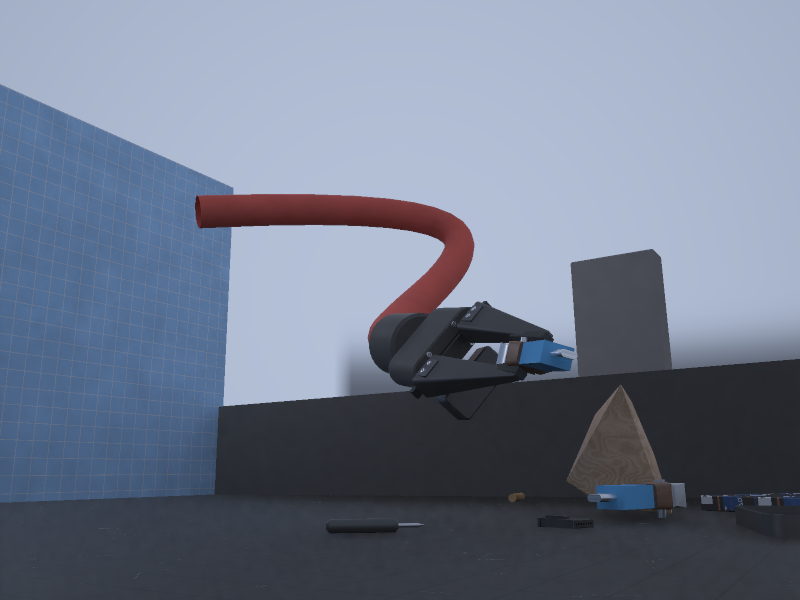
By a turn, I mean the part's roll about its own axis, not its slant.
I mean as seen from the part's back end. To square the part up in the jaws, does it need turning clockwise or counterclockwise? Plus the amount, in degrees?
27.2° counterclockwise
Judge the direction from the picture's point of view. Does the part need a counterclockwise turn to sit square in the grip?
No
